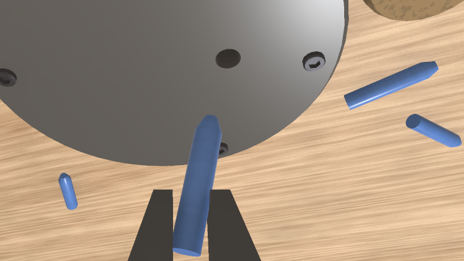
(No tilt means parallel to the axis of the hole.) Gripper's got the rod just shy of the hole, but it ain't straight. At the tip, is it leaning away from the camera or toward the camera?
Toward
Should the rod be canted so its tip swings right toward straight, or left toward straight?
Left
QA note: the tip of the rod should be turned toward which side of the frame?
Left
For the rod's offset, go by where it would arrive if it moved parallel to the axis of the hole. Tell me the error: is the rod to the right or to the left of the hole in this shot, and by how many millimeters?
To the left, 5.6 millimeters
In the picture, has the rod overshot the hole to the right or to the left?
It has overshot to the left.
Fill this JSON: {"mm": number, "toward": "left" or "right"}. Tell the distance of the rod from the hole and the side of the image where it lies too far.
{"mm": 5.6, "toward": "left"}
